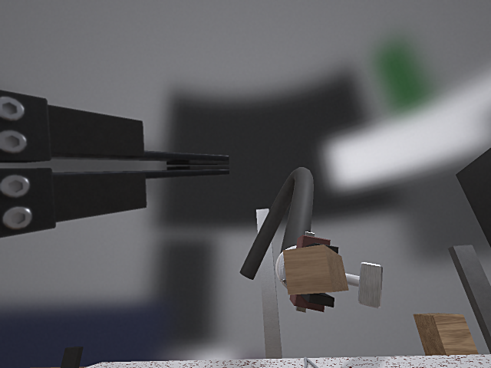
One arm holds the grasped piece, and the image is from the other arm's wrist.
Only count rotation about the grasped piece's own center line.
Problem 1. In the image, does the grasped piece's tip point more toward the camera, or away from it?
toward
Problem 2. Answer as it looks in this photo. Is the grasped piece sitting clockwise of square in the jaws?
no
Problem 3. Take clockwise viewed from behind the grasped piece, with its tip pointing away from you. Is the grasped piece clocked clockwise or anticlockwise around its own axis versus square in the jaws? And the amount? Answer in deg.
clockwise, 16°
